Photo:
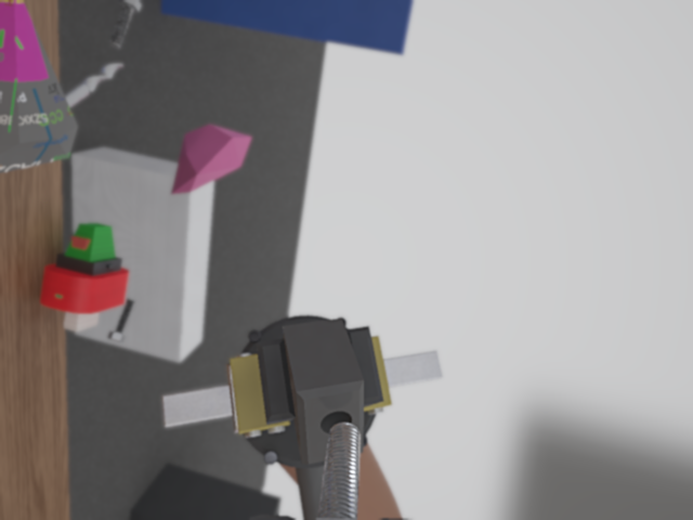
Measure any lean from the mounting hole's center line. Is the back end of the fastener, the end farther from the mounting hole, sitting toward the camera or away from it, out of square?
Toward the camera
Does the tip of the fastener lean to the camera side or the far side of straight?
It leans to the far side, by 14.0°.
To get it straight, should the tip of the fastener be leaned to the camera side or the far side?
Lean it 14.0° to the camera side.
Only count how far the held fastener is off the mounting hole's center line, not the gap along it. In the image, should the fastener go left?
Yes
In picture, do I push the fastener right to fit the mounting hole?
No
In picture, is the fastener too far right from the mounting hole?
Yes
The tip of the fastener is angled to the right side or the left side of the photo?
It is angled to the right side.
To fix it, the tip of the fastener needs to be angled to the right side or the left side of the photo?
It needs to be angled to the left side.
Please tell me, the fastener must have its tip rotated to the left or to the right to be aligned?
To the left.
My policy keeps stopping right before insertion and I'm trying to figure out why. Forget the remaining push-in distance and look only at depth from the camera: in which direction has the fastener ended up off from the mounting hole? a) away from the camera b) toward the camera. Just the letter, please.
b
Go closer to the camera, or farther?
Farther.
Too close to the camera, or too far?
Too close.
